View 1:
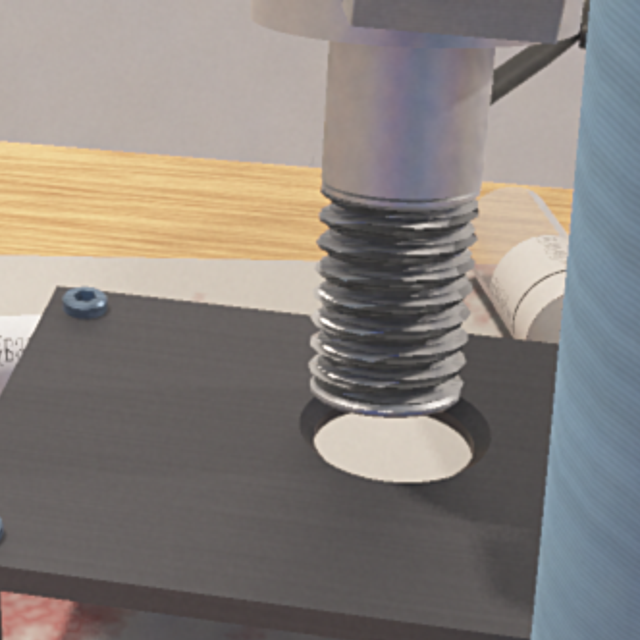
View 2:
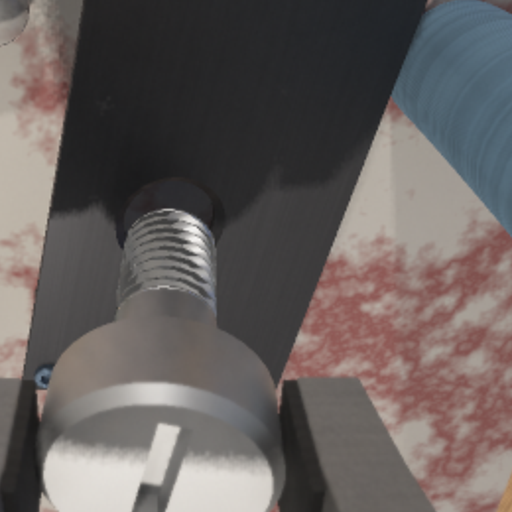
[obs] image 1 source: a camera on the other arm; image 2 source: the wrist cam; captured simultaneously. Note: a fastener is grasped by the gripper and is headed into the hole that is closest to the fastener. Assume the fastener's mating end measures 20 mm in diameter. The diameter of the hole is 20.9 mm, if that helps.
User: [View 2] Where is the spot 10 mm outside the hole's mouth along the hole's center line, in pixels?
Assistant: (179, 251)
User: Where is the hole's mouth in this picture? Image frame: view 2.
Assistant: (170, 225)
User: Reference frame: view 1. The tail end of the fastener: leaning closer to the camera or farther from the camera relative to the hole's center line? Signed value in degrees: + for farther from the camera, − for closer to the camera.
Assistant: 12
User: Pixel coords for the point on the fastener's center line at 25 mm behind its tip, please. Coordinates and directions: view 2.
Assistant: (165, 321)
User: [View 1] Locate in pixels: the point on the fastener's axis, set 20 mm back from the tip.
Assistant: (396, 238)
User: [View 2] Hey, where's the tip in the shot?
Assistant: (169, 243)
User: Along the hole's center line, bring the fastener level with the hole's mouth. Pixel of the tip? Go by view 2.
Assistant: (166, 232)
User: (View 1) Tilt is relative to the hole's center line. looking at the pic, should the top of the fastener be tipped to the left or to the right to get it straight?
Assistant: right
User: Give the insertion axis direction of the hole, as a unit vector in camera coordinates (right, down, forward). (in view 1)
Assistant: [-0.02, 0.75, 0.66]
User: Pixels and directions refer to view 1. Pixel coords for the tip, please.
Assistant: (384, 393)
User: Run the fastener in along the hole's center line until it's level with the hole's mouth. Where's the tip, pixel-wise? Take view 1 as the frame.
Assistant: (380, 423)
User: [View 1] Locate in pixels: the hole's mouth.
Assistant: (395, 428)
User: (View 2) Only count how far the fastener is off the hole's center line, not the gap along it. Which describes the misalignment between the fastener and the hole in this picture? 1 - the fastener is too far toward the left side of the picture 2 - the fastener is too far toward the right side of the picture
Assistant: 1
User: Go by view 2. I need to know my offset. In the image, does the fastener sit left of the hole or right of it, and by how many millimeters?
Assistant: Left of it, 1.5 mm
